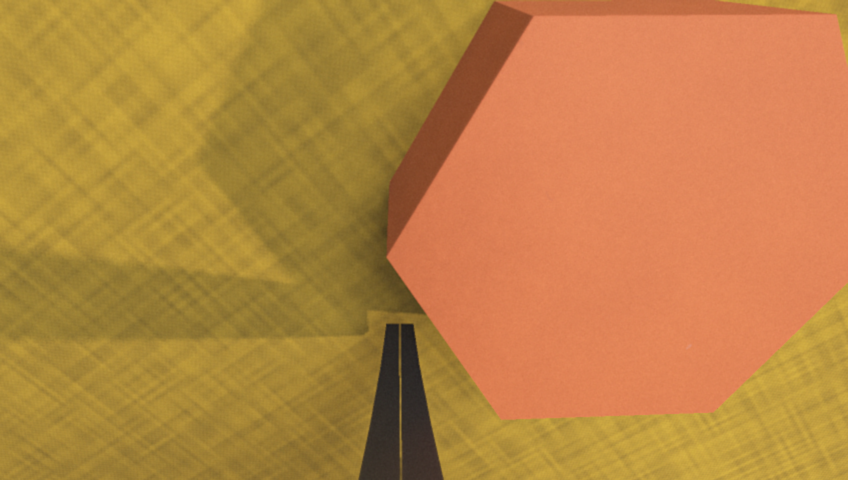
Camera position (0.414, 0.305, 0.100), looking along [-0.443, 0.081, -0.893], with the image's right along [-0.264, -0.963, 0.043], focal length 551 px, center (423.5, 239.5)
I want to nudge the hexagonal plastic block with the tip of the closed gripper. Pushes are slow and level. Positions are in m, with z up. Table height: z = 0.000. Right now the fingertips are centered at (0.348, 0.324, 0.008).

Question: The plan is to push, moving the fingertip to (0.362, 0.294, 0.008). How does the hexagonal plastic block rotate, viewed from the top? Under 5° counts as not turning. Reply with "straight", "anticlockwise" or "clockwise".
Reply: straight

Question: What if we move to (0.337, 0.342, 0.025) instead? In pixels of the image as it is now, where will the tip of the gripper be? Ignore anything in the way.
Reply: (323, 463)

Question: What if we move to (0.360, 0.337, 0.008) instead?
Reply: (316, 310)

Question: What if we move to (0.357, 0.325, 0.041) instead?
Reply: (373, 437)
